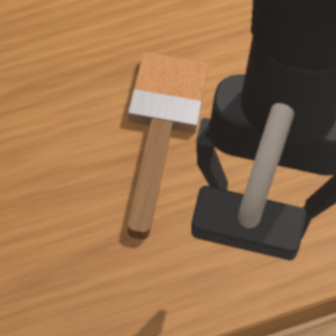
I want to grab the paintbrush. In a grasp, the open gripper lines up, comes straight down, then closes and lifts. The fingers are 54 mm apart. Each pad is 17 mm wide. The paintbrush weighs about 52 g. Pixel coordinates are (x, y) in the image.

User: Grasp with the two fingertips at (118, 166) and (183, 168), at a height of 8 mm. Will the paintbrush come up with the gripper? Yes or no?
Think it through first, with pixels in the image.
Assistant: Way in: clear.
The fingers overlap it by 4 mm from their tips.
Width at the pads: 20 mm
Once gripped, the pads press on it head-on.
Weight: about 52 g
Center of mass: (162, 121), 51 mm horizontally from the middle of where it's gripped
The pads can hold that.
Answer: Yes
